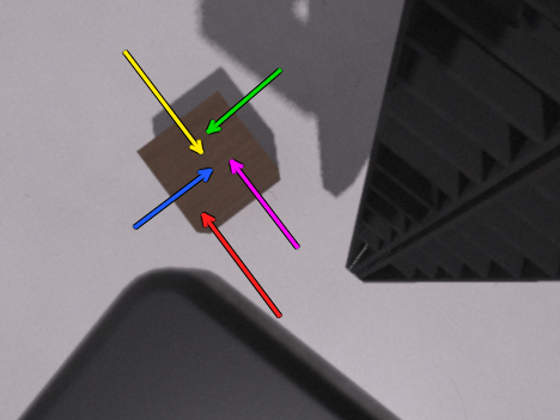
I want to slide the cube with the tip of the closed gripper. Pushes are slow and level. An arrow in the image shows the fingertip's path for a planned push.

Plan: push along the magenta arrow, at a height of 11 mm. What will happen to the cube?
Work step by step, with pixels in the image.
The push goes from (297, 246) to (231, 161).
In the image, it goes mostly up.
The center of mass is at (214, 166).
The push's line passes right of the center of mass.
Pushing up, right of the center of mass, turns it counterclockwise.
Answer: It slides, and turns counterclockwise by about 50° (seen from above).
